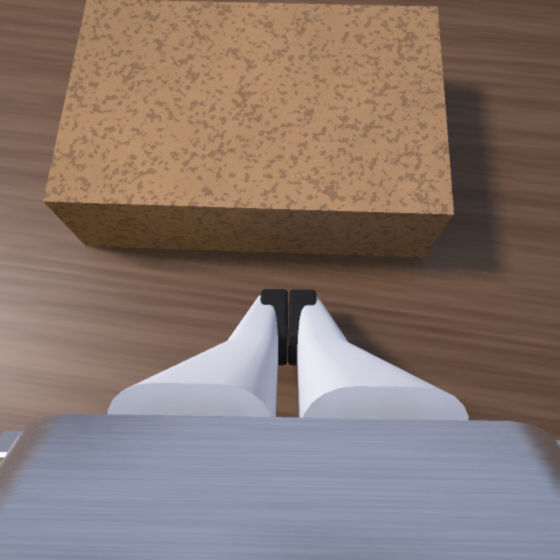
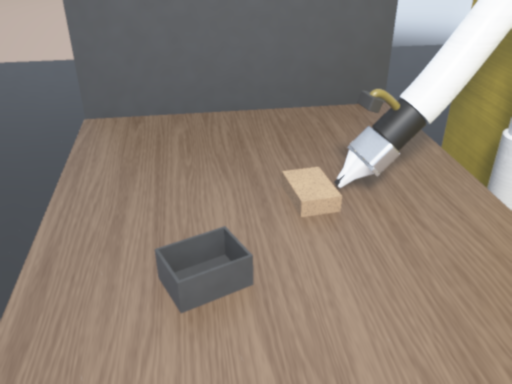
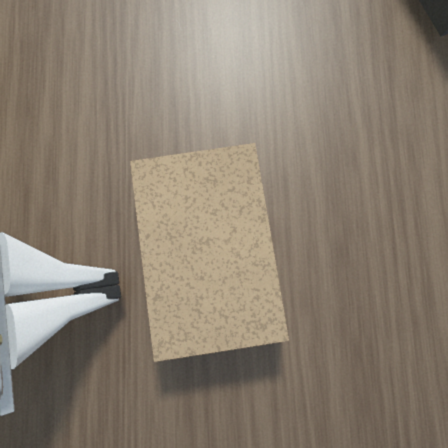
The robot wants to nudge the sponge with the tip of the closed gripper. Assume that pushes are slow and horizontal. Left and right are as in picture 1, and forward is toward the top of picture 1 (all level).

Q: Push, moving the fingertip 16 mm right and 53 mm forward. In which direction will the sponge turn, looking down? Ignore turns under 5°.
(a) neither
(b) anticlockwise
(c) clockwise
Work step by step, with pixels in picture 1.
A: The push goes from (288, 303) to (336, 143).
In picture 1, it goes mostly up.
The center of mass is at (257, 129). Projected to the push's height, it's at (257, 136).
The push's line passes right of the center of mass.
Pushing up, right of the center of mass, turns it counterclockwise.
Answer: b

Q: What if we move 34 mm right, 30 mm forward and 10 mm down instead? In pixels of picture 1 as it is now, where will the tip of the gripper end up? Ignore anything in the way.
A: (391, 221)
